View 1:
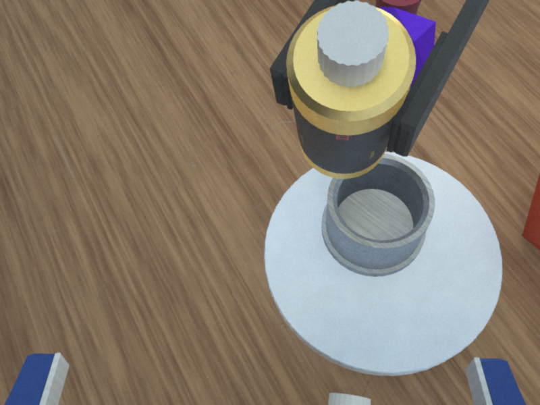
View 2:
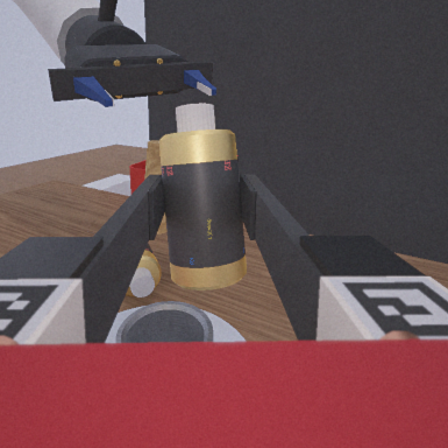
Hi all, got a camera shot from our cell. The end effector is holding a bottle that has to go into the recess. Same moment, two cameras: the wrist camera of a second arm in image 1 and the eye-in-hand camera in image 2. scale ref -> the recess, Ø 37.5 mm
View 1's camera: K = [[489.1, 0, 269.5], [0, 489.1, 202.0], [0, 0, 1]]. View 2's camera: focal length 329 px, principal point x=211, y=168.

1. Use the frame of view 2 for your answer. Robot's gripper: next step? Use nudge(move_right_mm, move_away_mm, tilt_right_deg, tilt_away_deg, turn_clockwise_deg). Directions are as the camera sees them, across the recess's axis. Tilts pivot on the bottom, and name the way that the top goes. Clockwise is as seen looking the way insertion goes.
nudge(-20.8, 3.1, 4, -14, 0)
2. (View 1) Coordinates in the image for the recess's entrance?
x=380, y=198
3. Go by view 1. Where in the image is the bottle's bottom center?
x=343, y=137
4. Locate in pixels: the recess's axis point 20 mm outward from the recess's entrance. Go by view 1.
x=386, y=176
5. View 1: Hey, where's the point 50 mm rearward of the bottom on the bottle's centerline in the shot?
x=348, y=82
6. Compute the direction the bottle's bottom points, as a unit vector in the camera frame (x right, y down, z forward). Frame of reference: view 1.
[0.12, 0.20, 0.97]
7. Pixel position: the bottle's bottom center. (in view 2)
x=209, y=277
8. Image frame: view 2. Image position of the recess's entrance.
x=165, y=331
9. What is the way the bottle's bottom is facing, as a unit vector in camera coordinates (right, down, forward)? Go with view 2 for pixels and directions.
[0.09, 1.00, 0.01]
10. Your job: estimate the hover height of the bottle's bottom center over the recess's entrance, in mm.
30.4 mm
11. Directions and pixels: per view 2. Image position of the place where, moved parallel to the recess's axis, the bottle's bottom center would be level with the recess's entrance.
x=209, y=334
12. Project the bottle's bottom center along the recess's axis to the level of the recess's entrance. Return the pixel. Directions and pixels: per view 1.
x=339, y=175
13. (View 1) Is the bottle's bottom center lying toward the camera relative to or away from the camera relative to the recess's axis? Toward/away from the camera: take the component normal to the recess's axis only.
Away
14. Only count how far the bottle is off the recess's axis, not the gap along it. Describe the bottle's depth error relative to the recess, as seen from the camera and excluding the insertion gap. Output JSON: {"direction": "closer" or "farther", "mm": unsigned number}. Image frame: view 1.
{"direction": "farther", "mm": 7.9}
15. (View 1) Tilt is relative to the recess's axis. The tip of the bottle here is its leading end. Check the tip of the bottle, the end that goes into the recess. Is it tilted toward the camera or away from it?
Away from it
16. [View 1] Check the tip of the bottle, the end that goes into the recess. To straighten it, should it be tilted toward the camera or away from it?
Toward the camera
